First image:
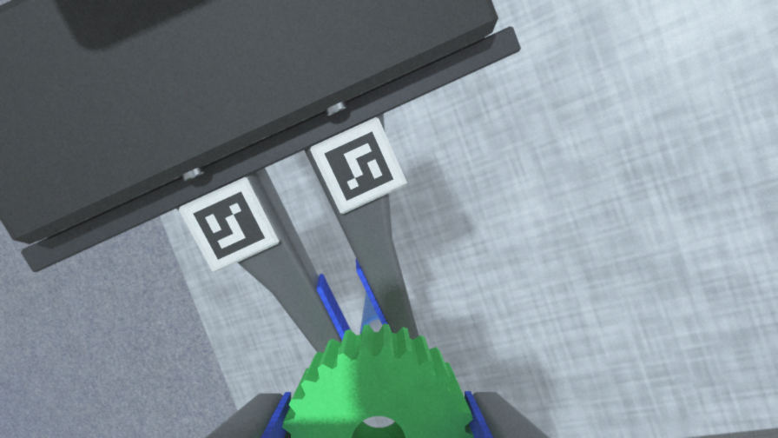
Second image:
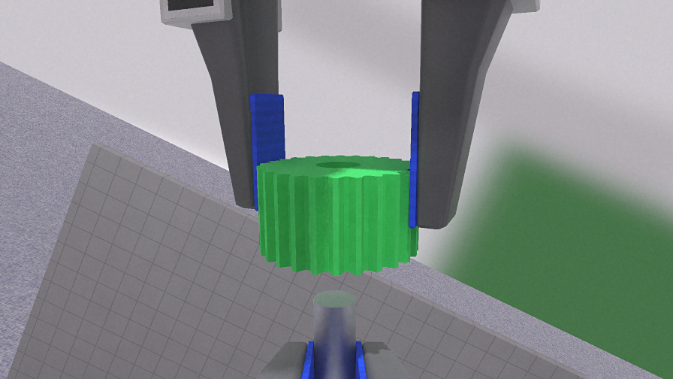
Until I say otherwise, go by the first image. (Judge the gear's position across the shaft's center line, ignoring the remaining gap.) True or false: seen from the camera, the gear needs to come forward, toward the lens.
True
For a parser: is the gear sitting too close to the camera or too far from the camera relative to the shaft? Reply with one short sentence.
It is too far from the camera.
